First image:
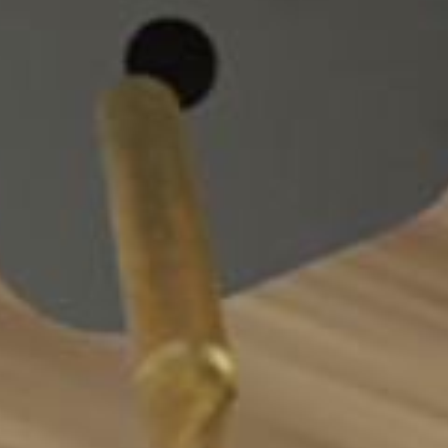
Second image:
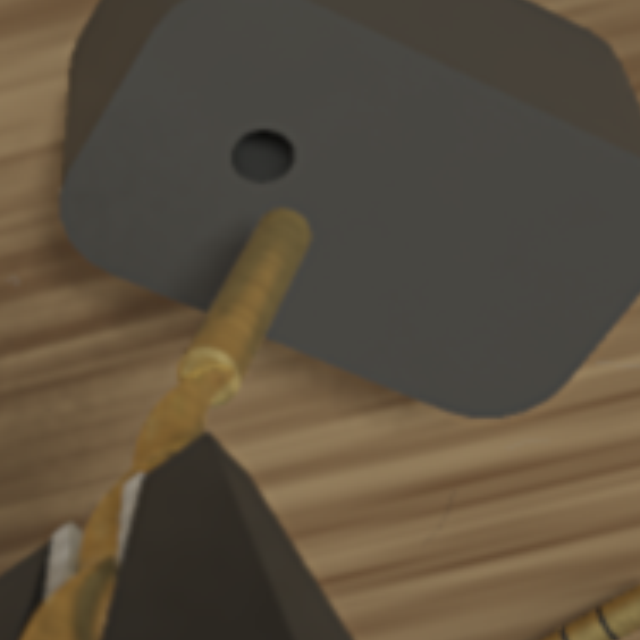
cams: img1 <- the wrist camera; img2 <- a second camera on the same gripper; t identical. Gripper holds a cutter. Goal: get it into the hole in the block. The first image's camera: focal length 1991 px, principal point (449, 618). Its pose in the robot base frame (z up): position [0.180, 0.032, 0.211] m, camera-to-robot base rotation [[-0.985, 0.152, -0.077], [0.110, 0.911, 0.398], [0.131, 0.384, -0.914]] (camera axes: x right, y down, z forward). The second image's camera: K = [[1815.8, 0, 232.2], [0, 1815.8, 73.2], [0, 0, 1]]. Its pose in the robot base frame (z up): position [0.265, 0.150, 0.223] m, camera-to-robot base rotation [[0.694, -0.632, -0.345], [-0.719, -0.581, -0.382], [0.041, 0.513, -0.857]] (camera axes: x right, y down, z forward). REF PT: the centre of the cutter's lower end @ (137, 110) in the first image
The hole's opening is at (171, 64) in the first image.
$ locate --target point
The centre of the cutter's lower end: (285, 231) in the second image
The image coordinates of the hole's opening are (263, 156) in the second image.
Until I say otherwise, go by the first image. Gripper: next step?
Tilt the cutter's tail end 4.4 degrees left and 19.5 degrees up in the image, pivoting on its leading end. Shift the cutter 3 mm right and 1 mm up in the image. Then slide it straight in.
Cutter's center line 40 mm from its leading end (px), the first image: (192, 417)
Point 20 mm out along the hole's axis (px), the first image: (172, 98)
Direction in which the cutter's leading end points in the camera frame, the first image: [-0.20, -0.66, 0.72]
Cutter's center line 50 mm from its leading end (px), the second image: (170, 448)
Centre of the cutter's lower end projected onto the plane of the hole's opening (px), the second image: (275, 140)
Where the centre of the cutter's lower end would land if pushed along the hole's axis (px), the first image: (140, 76)
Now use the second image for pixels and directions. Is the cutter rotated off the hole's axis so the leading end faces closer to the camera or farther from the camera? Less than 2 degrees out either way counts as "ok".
Farther
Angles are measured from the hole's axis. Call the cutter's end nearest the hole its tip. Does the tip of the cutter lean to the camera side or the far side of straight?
It leans to the far side, by 14.0°.
